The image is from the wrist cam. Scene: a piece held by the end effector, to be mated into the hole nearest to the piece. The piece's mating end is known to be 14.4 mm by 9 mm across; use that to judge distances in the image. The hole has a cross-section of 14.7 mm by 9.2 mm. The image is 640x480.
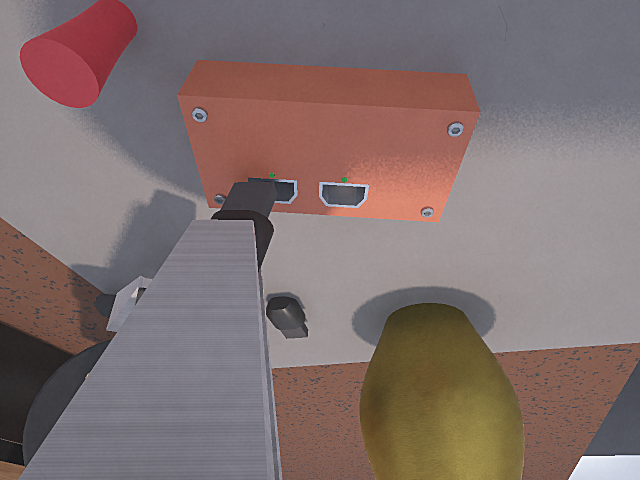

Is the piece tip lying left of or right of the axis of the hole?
Left
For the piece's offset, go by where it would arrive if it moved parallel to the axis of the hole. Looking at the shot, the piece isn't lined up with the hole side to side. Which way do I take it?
Right
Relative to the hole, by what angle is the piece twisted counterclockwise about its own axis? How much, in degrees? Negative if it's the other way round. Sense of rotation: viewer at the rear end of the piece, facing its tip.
12
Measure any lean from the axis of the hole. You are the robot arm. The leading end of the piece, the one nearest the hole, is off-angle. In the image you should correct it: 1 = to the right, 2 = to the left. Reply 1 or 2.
2
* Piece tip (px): (257, 191)
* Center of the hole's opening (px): (273, 191)
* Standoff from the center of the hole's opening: 1.2 mm
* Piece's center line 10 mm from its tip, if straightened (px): (252, 212)
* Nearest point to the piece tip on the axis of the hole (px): (272, 193)
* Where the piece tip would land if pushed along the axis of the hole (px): (258, 189)
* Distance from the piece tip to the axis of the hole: 5.3 mm
